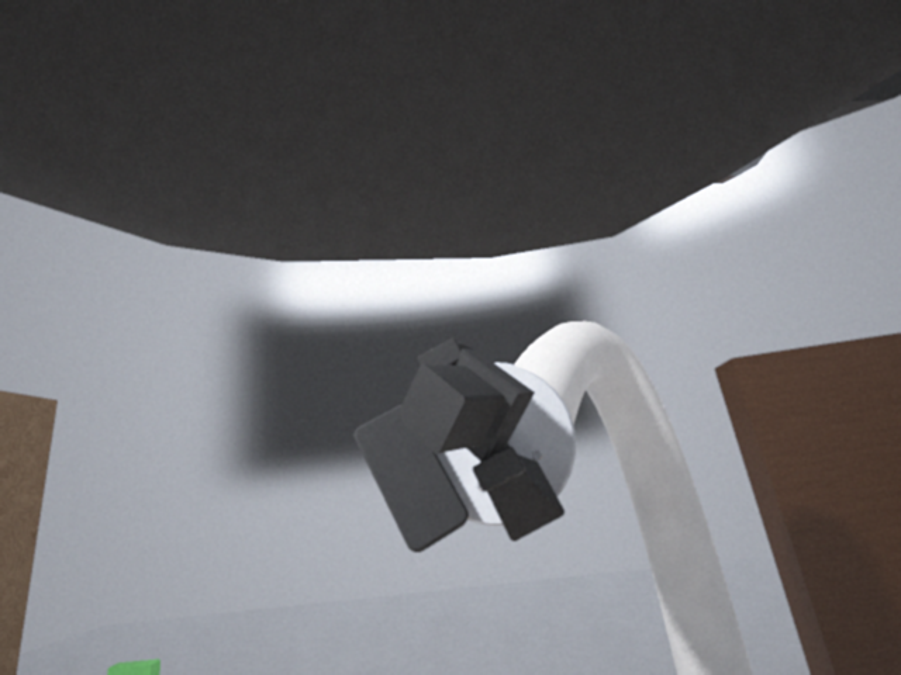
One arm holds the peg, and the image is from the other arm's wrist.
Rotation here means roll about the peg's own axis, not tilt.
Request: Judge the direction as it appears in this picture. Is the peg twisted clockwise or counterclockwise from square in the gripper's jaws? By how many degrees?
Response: Counterclockwise, 26°
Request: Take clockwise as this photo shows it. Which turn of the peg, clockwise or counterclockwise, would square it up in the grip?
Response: Clockwise
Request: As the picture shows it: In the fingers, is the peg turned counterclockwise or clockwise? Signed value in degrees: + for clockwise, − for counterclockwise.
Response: -26
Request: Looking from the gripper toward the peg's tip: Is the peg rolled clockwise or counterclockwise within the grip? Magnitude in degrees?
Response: Clockwise, 26°
